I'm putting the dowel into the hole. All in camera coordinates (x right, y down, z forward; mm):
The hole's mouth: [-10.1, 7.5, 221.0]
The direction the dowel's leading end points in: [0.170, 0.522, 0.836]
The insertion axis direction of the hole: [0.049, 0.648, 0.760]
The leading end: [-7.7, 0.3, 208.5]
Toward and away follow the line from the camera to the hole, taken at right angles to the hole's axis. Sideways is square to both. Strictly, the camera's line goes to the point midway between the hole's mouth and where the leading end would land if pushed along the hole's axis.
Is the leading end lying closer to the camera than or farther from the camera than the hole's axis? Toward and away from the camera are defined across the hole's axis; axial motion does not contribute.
closer
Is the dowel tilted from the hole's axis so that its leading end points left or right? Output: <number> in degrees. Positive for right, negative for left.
+8
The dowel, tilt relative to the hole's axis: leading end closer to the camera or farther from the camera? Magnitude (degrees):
farther, 7°
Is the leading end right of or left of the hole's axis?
right
